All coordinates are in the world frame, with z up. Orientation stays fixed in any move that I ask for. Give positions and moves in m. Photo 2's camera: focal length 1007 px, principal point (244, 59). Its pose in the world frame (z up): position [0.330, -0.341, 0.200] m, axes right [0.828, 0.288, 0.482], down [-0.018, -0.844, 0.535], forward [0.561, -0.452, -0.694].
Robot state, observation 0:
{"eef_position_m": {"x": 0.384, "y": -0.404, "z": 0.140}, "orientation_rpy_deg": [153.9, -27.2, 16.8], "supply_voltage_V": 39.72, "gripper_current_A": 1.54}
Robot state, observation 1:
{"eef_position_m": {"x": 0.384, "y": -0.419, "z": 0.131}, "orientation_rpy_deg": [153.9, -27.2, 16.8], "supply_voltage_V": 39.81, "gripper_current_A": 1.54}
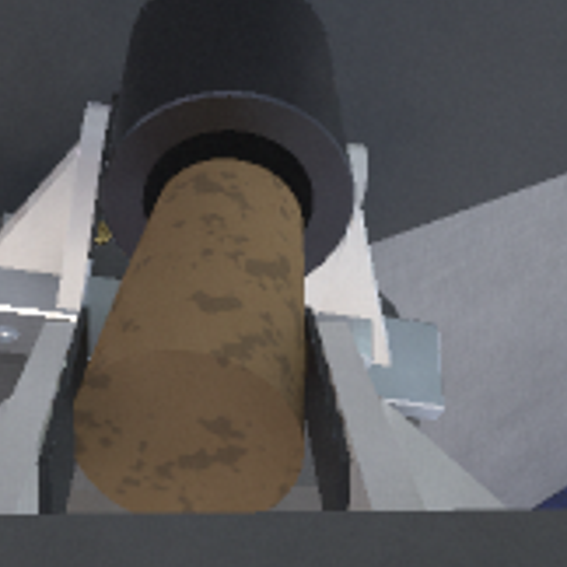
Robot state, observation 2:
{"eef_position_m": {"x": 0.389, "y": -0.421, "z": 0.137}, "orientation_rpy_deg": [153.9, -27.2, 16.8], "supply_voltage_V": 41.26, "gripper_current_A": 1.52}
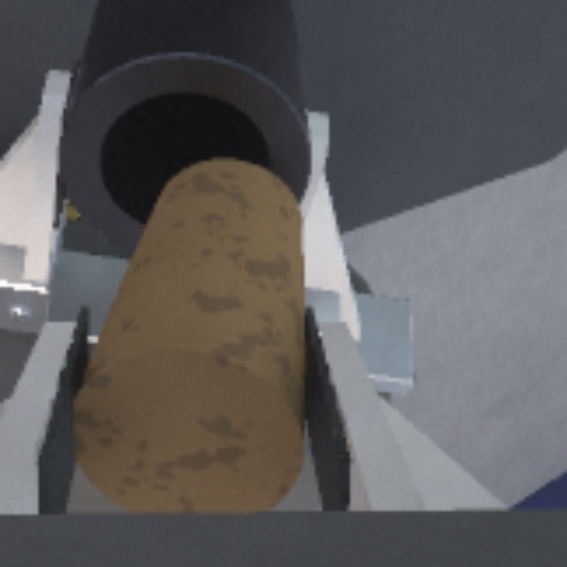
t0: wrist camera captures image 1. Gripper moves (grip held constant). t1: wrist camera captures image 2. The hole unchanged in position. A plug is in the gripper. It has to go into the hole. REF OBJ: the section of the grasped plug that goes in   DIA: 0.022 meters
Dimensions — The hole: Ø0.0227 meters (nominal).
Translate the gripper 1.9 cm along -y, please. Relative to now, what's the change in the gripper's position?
{"x": 0.000, "y": -0.019, "z": 0.000}
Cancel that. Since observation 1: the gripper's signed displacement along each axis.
{"x": 0.005, "y": -0.002, "z": 0.006}
